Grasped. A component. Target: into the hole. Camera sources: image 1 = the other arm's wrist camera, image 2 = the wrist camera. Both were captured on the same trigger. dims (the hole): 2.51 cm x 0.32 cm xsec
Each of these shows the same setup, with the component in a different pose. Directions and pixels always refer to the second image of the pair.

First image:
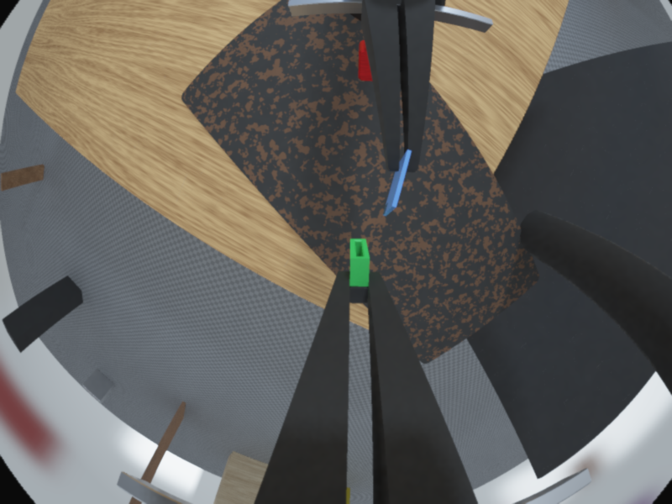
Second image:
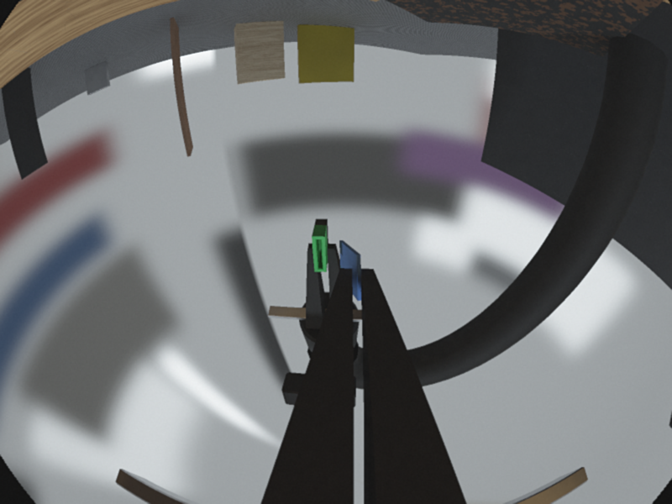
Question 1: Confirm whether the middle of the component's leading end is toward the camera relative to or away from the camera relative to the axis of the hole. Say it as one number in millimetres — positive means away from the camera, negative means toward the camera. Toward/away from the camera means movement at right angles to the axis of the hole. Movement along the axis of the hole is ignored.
-11.7

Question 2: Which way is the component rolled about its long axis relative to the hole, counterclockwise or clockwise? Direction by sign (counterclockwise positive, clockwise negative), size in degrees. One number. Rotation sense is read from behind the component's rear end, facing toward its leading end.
0

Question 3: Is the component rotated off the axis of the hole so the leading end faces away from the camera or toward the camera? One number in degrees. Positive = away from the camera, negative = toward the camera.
+24

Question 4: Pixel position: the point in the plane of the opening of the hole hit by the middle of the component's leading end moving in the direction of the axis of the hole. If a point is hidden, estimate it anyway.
(342, 243)

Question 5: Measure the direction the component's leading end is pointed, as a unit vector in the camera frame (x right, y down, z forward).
[-0.27, -0.22, 0.94]

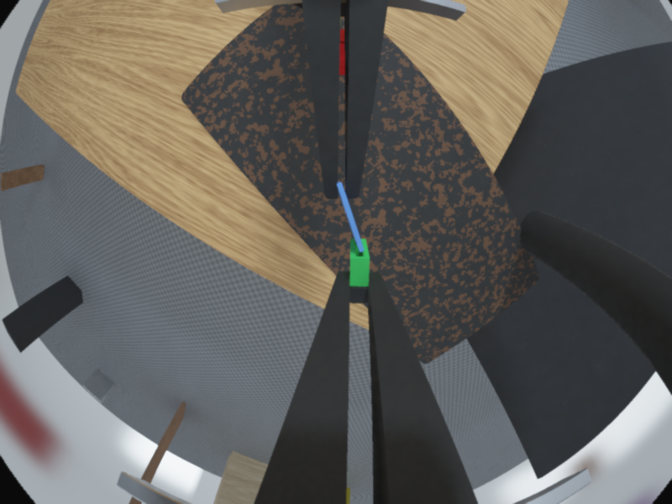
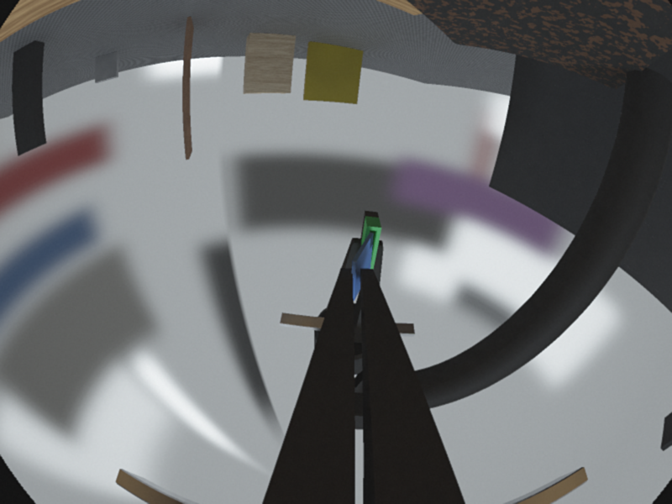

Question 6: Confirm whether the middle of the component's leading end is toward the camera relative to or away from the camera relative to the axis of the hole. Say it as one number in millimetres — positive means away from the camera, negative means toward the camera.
-0.2

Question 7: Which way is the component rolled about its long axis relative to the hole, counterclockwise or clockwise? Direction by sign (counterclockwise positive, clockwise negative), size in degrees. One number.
+5

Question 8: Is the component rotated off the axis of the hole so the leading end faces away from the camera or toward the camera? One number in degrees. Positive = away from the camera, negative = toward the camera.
+5

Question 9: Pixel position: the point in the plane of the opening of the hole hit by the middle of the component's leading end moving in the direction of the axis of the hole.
(370, 249)

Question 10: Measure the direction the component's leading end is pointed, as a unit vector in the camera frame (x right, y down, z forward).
[0.34, -0.44, 0.83]

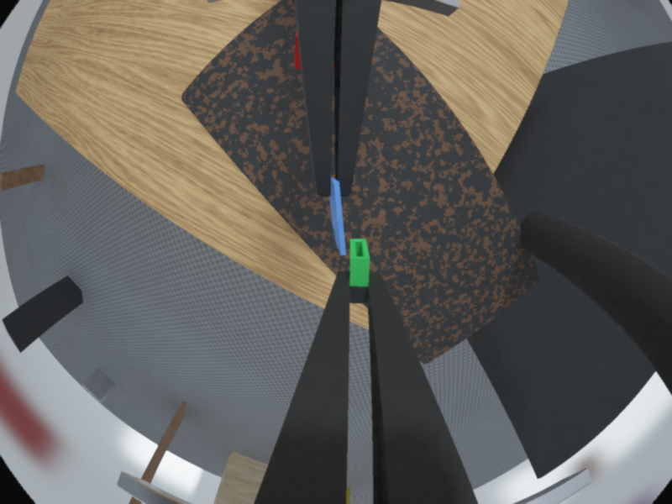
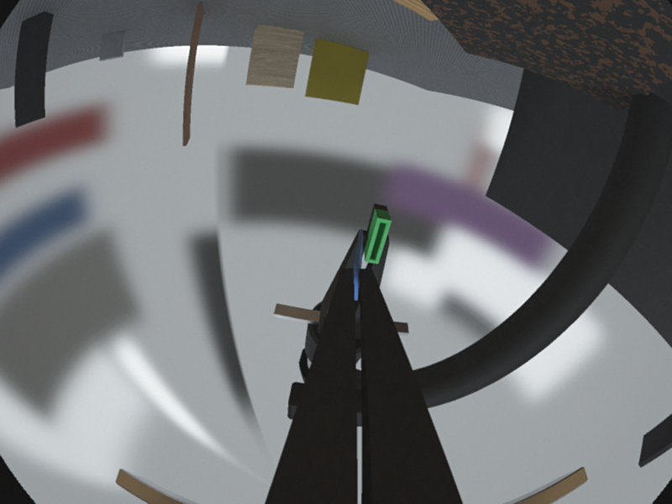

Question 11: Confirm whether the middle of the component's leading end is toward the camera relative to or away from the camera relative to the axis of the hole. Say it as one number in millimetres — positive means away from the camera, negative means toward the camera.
+0.5

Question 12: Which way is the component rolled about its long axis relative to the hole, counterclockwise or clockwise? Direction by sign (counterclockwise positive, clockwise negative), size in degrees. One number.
+11

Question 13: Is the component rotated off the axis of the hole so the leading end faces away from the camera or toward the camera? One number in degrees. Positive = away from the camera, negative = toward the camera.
-2

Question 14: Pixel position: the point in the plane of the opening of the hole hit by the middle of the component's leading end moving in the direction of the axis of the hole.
(360, 245)

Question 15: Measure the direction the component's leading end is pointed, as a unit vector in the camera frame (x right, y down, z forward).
[0.13, -0.54, 0.83]

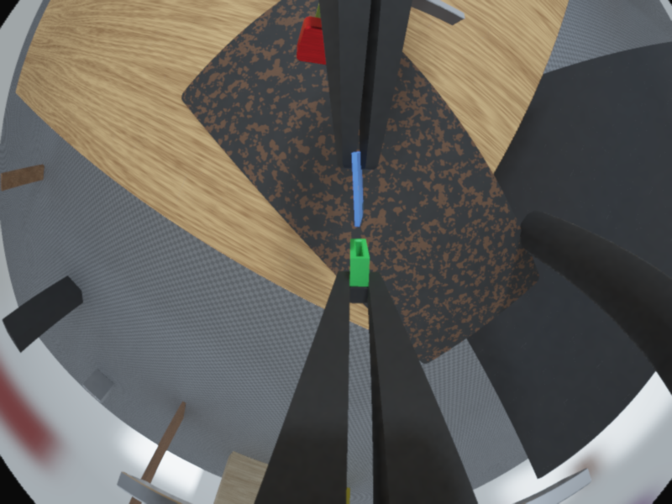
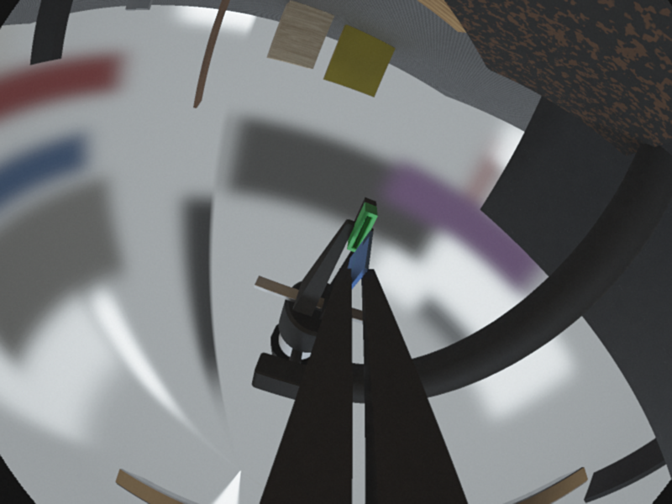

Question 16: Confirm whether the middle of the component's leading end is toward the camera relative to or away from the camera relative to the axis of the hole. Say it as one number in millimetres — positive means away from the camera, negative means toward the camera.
0.0

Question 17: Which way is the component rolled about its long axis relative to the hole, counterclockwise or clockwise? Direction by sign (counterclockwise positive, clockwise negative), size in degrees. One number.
-7

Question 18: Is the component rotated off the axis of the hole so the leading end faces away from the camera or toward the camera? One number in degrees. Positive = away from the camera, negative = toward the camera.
-3

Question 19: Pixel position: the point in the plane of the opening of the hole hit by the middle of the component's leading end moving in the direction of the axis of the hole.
(361, 233)

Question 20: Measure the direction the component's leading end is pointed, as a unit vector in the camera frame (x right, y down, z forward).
[0.16, -0.57, 0.81]

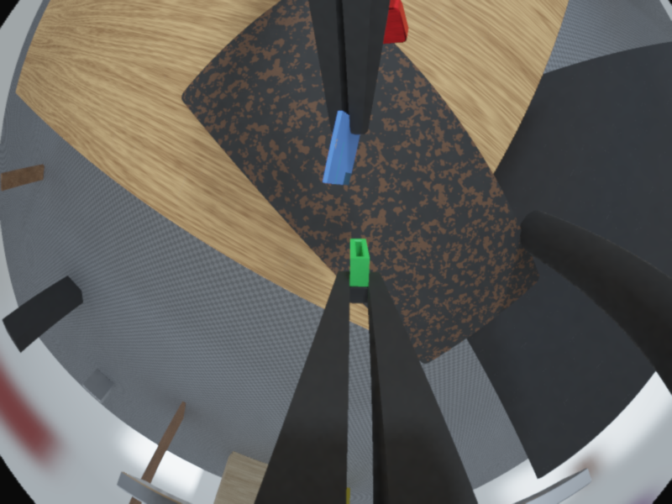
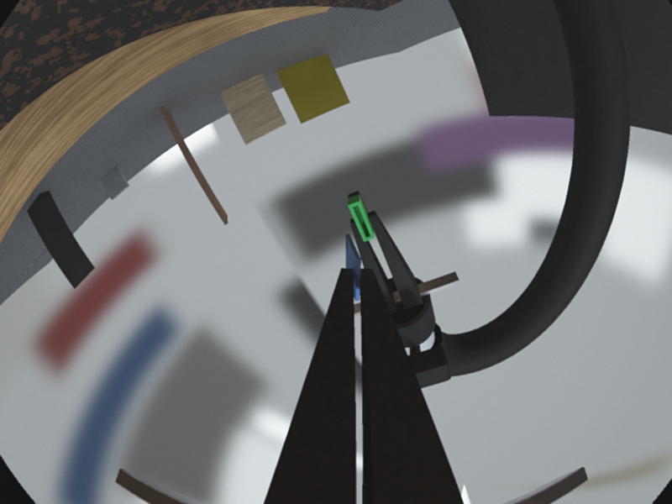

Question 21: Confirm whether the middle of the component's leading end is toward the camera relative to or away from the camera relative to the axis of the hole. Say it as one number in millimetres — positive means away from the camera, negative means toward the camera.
+4.5

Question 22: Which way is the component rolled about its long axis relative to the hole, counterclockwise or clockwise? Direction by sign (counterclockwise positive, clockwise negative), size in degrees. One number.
-23

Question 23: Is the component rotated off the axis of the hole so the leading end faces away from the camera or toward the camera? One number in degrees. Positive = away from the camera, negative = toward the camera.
+5

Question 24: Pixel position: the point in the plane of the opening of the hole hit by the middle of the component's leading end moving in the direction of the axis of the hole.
(347, 228)

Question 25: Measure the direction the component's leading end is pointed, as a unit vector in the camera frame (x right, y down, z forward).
[-0.15, -0.40, 0.90]

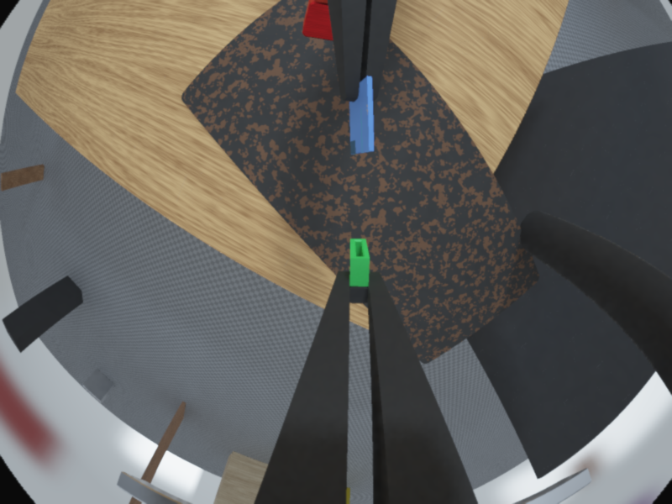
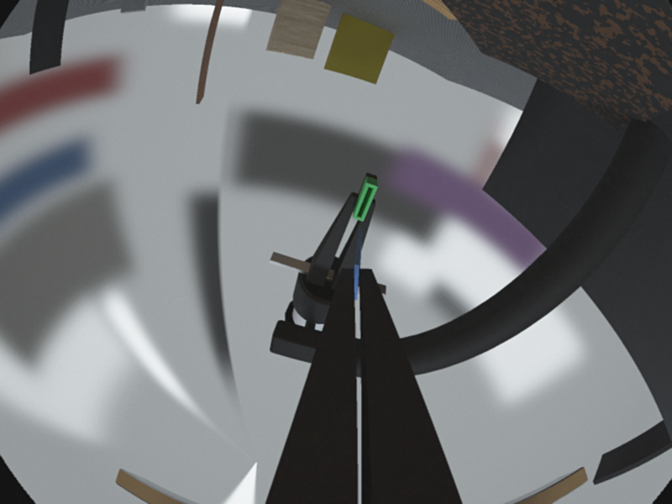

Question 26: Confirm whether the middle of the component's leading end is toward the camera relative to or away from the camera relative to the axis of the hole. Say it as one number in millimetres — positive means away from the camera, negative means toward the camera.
+5.8

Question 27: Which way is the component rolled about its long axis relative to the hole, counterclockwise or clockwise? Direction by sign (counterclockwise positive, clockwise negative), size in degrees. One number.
+18

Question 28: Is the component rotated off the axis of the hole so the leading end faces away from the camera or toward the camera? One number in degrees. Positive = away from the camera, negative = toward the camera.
+1

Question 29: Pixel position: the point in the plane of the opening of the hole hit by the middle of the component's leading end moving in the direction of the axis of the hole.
(361, 209)

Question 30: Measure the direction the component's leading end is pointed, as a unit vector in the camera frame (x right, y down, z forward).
[0.11, -0.56, 0.82]
